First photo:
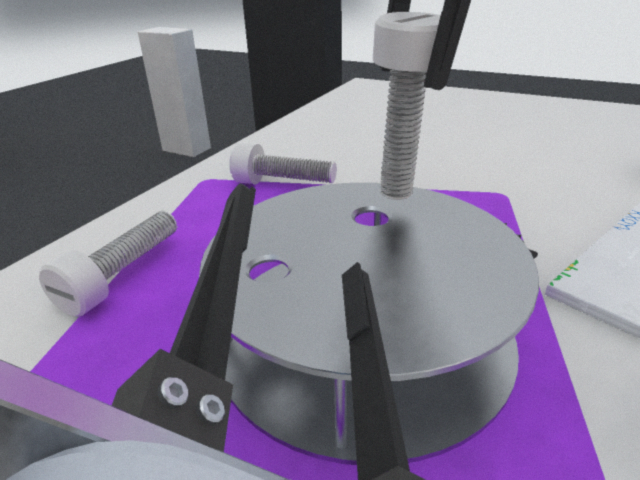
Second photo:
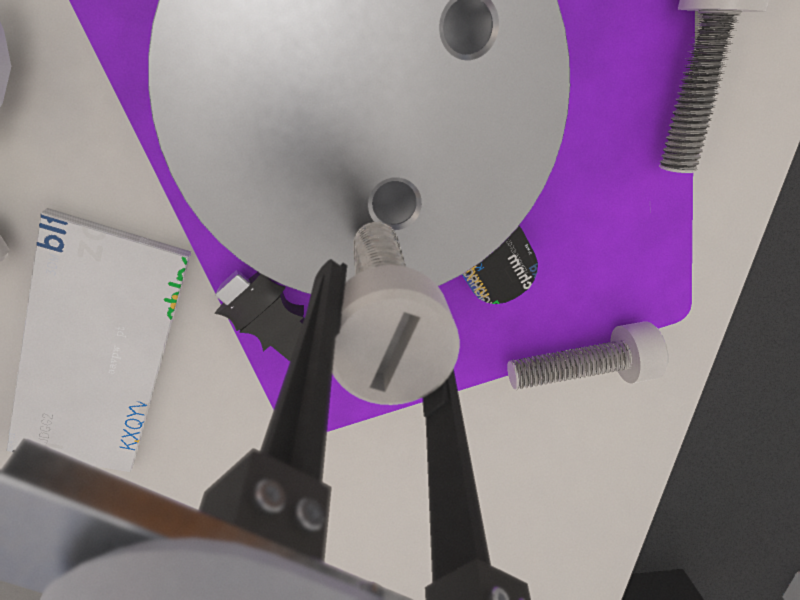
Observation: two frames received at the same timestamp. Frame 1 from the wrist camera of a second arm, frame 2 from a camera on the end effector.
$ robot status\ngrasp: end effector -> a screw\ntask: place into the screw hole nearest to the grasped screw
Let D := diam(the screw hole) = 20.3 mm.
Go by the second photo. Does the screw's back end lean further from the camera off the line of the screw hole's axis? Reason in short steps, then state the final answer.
If it were straight, the screw would be seen about 22° from end-on
It's seen about 19° from end-on
Its back end leans 22 - 19 = 3° nearer to the camera, so its tip points further from the camera
Final answer: no

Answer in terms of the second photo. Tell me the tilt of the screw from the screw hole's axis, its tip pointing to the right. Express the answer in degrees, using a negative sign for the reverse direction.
2

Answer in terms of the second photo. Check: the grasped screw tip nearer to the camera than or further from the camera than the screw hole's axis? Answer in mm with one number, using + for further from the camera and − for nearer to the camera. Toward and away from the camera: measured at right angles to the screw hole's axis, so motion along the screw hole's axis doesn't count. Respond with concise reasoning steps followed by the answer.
The second photo: tip at (376, 242), screw hole at (395, 204)
The first photo: tip at (395, 192), screw hole at (371, 215)
Let g be the gap along the axis, d the offset away from the second photo's camera, and s the offset to the right in the second photo
s ≈ -14.0 mm
In the second photo it looks 11.2 mm out along the axis: 0.32 g + 0.94 d + 0.08 s = 11.2
In the first photo it looks 14.3 mm out along the axis: 0.88 g + 0.48 d = 14.3
Solving: g = 11.2 mm, d = 9.3 mm
Final answer: 9.3
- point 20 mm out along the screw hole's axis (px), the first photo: (372, 185)
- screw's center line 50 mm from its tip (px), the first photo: (404, 110)
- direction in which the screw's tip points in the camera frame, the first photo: [-0.01, 0.82, 0.57]
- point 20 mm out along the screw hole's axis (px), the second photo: (401, 218)
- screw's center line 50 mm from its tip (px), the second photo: (383, 288)
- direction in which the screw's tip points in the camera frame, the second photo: [-0.10, -0.44, 0.89]
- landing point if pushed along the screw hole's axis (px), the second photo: (373, 234)
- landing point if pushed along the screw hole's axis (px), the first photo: (394, 208)
